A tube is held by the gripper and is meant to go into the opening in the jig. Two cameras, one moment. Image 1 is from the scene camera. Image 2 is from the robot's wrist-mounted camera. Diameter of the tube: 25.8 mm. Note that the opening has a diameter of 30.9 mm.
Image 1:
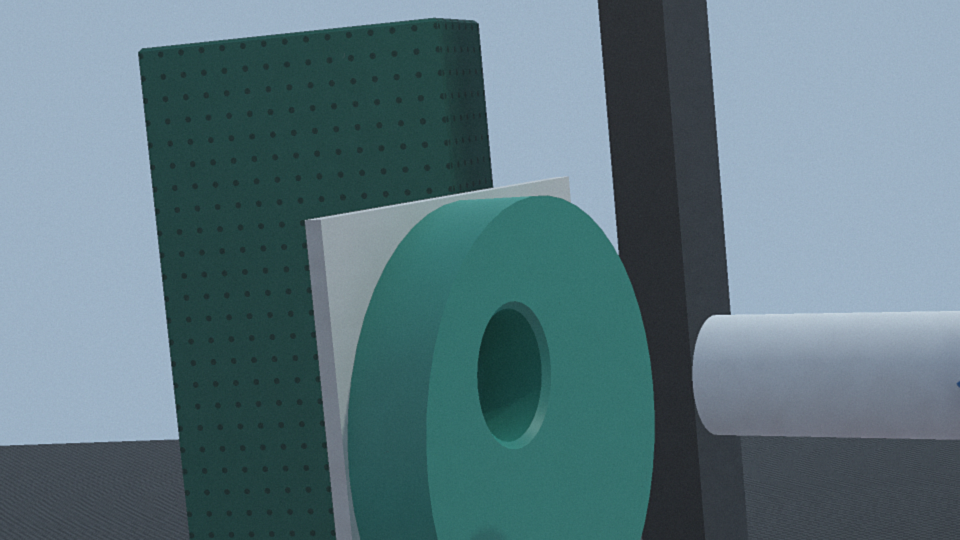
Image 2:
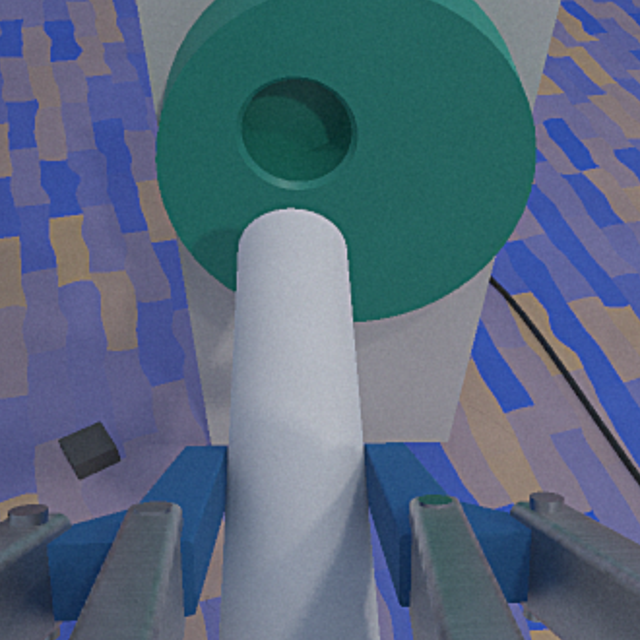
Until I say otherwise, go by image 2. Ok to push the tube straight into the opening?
Yes. It's lined up and straight, so guide it straight in.
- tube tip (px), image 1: [717, 374]
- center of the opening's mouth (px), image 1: [515, 375]
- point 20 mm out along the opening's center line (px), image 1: [592, 375]
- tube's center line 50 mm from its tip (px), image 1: [946, 375]
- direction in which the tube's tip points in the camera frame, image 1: [-0.86, 0.03, 0.51]
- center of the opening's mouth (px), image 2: [297, 136]
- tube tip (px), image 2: [293, 254]
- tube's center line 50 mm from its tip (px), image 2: [296, 418]
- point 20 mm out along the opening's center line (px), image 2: [298, 178]
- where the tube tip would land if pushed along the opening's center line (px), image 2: [291, 135]
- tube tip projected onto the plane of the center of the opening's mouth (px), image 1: [511, 374]
